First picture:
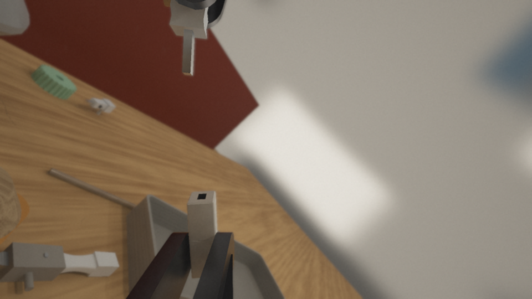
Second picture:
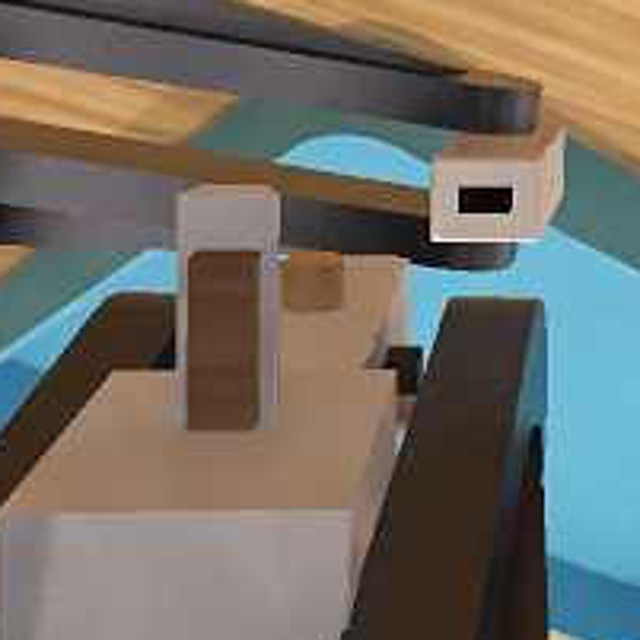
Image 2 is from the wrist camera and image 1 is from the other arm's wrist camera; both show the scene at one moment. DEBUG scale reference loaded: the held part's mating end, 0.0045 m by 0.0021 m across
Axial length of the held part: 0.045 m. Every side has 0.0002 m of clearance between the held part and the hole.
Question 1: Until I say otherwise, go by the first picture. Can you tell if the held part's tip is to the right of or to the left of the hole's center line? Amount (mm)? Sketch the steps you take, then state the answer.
Tip at (187, 74), hole at (202, 196)
Gap along the axis ≈ 35.5 mm
Pushed straight in, it lands at (195, 200)
Its miss has a component of 7.0 px left
Scale that way ≈ 3.49 px/mm
Offset = 7.0 / 3.49 = 2.0 mm
Answer: 2.0 mm left
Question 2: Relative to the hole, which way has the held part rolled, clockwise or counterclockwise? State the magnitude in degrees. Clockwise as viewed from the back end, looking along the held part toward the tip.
0°
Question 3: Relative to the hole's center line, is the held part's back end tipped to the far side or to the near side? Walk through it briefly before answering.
If it were straight, the held part would be seen about 95° from end-on
It's seen about 98° from end-on
Its back end leans 98 - 95 = 3° to the far side, so its tip points to the near side
Answer: far side
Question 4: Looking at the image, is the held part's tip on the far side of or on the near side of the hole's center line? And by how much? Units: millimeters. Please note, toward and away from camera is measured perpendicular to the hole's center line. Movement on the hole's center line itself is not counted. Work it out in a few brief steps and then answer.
The first picture: tip at (187, 74), hole at (202, 196)
The second picture: tip at (364, 269), hole at (485, 199)
Let g be the gap along the axis, d the offset away from the first picture's camera, and s the offset to the right in the first picture
s ≈ -2.0 mm
In the first picture it looks 32.3 mm out along the axis: 0.94 g + 0.35 d = 32.3
In the second picture it looks 8.3 mm out along the axis: 0.22 g - 0.69 d + 0.69 s = 8.3
Solving: g = 35.4 mm, d = -2.7 mm
Answer: 2.7 mm to the near side
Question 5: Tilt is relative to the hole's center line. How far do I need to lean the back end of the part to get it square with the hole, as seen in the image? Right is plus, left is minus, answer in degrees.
-6°
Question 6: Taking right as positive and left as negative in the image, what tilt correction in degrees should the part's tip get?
6°
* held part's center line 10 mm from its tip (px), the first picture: (189, 34)
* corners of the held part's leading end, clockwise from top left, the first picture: (181, 72), (190, 73), (192, 75), (184, 75)
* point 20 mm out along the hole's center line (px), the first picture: (198, 130)
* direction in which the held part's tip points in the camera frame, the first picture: [-0.08, 0.99, 0.11]
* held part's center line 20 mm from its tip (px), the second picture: (305, 391)
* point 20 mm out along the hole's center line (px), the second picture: (448, 246)
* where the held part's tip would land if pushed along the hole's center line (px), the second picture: (450, 181)
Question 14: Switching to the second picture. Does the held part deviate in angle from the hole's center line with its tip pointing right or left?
left
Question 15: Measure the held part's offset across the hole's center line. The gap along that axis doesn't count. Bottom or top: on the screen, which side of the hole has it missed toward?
top
